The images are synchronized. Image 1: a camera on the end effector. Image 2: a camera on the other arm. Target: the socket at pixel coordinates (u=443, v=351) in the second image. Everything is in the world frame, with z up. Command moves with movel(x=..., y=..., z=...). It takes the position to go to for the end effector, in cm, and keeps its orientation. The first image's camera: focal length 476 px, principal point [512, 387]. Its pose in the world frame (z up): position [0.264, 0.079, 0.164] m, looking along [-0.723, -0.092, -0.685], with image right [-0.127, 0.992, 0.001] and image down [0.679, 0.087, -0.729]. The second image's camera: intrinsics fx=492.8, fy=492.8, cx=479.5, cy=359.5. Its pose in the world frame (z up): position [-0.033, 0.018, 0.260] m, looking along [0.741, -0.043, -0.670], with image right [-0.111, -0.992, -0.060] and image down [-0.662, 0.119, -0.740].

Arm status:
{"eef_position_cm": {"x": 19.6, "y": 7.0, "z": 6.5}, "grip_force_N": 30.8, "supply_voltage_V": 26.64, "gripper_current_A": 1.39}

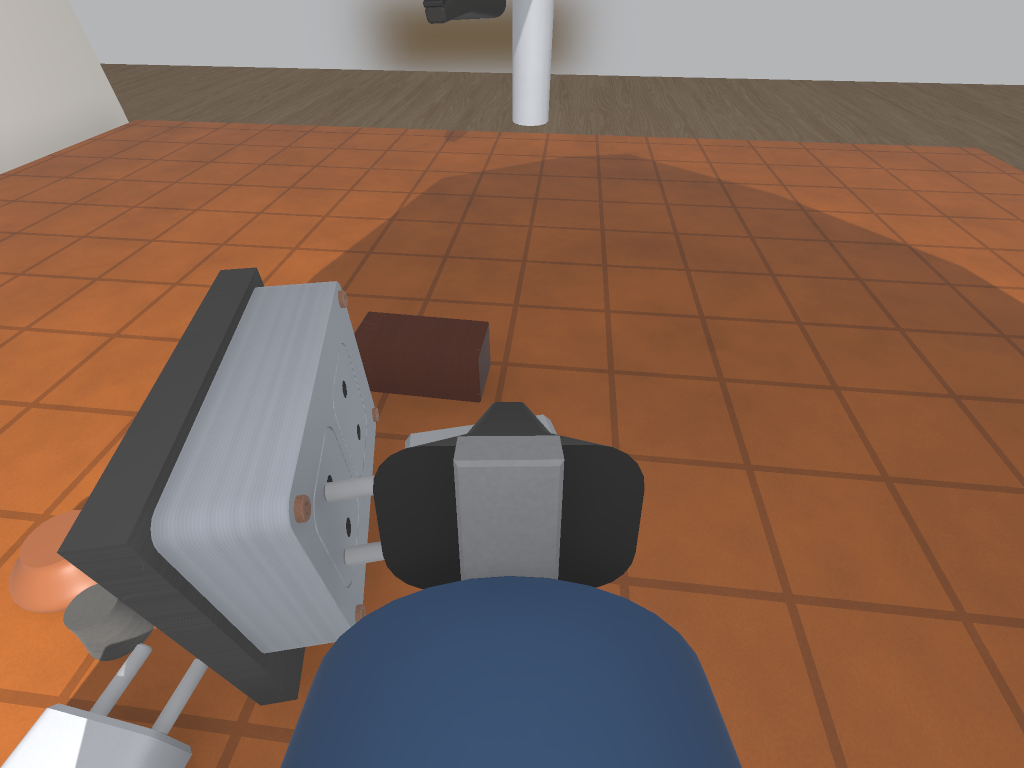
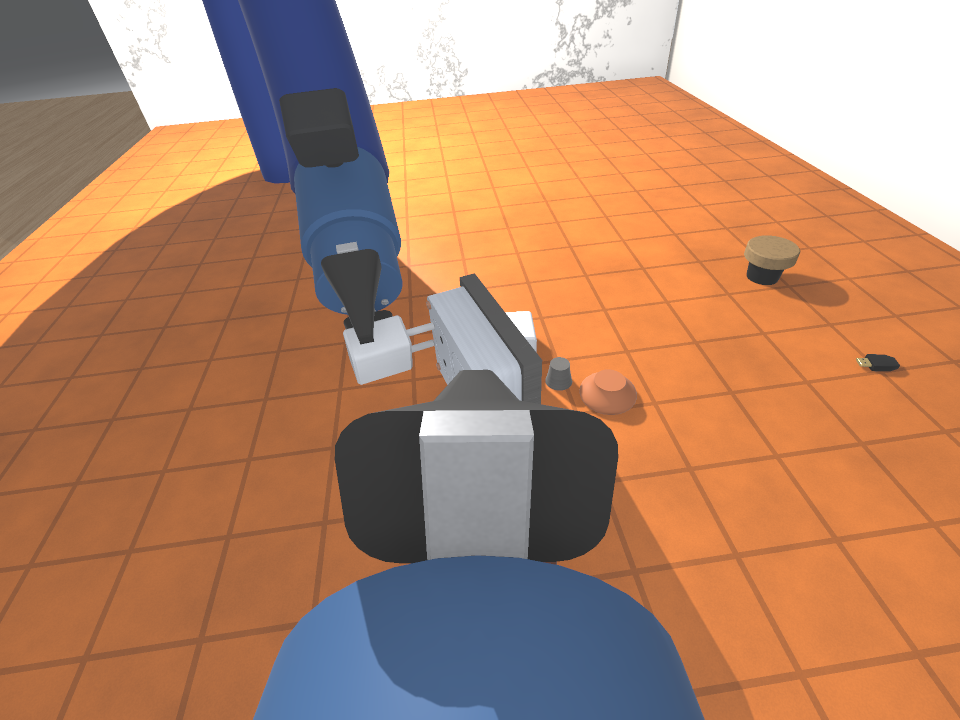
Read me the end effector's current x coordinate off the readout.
19.6 cm
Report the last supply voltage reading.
26.64 V
